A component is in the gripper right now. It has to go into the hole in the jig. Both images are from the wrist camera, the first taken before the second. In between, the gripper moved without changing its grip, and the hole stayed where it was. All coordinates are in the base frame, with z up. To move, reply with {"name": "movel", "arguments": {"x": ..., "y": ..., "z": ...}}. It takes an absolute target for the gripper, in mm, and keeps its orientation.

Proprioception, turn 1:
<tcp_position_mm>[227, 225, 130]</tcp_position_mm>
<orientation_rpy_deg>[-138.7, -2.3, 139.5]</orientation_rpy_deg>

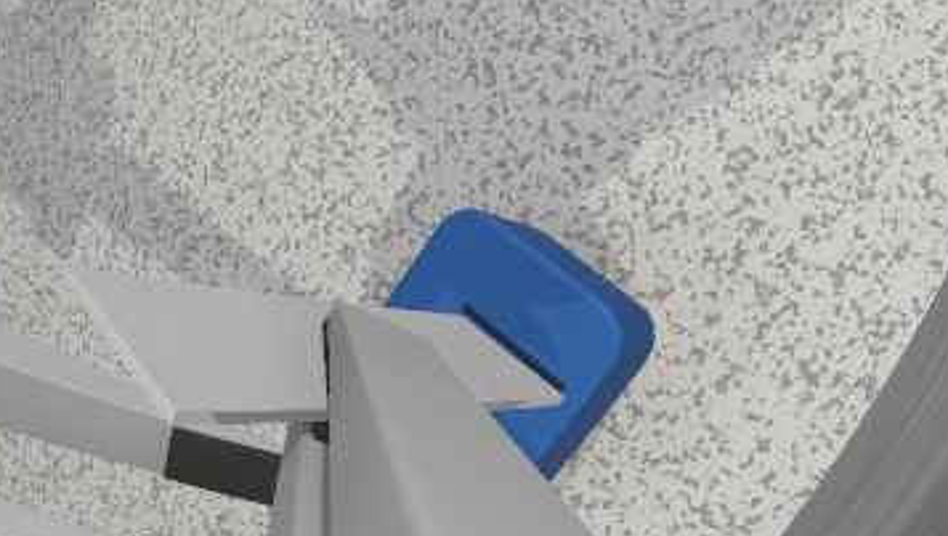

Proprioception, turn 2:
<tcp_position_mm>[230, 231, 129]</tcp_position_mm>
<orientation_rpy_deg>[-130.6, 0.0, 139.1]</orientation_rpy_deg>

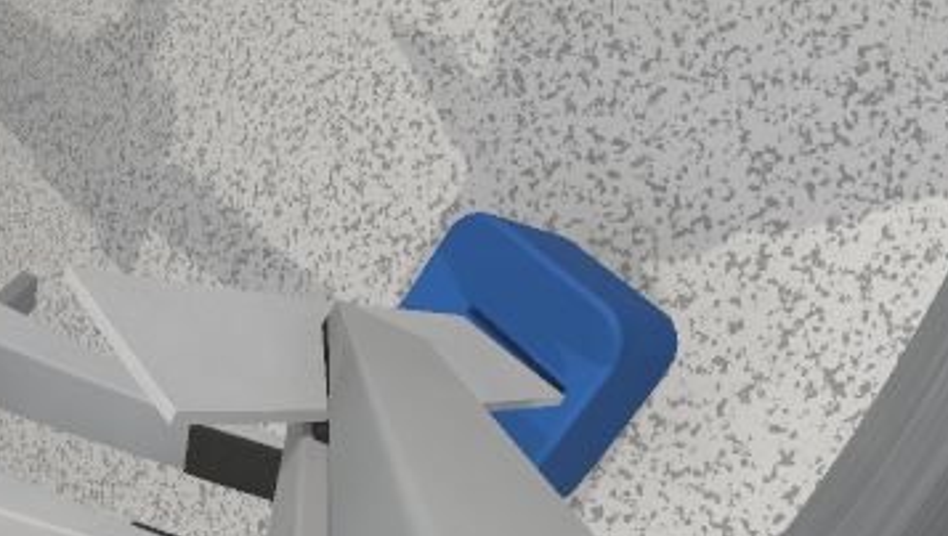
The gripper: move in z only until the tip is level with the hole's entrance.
{"name": "movel", "arguments": {"x": 230, "y": 231, "z": 121}}
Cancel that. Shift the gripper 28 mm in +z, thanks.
{"name": "movel", "arguments": {"x": 230, "y": 231, "z": 157}}
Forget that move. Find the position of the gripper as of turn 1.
[227, 225, 130]
